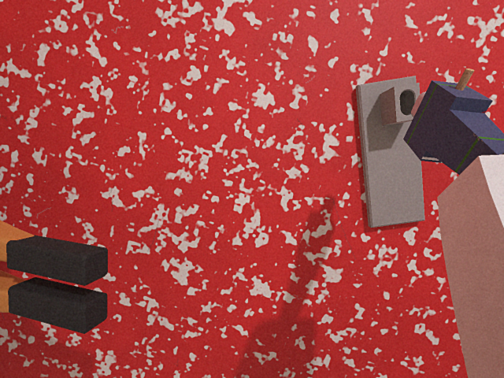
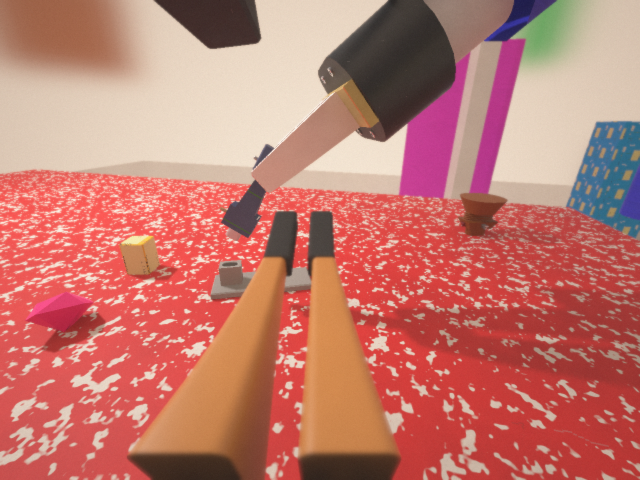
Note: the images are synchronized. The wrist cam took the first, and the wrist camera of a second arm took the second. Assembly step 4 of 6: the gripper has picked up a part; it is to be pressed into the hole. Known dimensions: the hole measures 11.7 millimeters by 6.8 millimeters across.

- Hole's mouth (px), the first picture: (407, 102)
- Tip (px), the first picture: (421, 104)
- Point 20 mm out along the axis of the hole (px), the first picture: (434, 92)
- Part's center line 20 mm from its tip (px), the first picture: (447, 127)
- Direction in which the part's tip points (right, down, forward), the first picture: [0.06, -0.63, 0.78]
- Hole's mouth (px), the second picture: (230, 264)
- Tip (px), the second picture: (231, 237)
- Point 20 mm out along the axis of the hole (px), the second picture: (227, 241)
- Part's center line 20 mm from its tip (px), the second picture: (243, 215)
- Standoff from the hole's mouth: 26.7 mm
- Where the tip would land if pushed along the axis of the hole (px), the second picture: (235, 269)
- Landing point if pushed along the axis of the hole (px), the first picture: (388, 115)
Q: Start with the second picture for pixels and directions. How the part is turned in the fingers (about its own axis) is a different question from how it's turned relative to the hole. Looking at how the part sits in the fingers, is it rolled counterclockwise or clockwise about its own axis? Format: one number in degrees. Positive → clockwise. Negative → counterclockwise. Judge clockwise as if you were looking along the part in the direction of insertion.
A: 7.9
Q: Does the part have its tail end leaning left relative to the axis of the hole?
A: No
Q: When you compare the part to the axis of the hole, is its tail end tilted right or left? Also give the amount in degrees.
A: 29.2° right
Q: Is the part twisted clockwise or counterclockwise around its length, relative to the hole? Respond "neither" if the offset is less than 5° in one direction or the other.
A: Clockwise
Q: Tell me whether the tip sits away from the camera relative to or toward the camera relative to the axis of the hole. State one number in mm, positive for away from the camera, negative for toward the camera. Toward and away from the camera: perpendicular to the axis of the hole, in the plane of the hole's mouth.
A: -9.9
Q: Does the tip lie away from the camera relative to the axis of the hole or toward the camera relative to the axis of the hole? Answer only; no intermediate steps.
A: Toward
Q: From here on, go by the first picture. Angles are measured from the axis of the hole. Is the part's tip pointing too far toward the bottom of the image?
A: No
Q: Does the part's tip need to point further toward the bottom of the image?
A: Yes
